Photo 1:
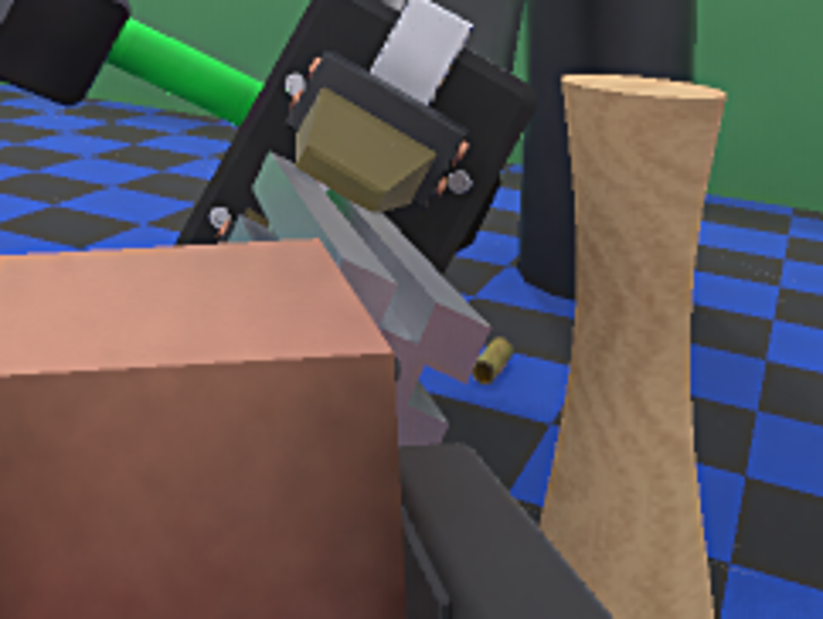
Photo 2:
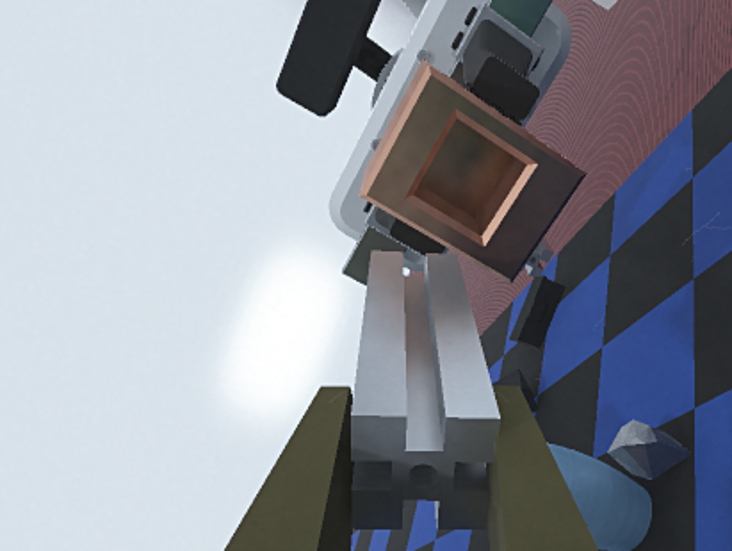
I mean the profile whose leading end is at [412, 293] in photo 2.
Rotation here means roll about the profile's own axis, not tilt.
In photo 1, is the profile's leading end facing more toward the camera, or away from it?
Toward
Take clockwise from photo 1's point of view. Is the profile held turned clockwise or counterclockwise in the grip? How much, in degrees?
Counterclockwise, 4 deg
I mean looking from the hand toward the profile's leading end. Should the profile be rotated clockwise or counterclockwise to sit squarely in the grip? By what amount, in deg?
Counterclockwise, 4 deg
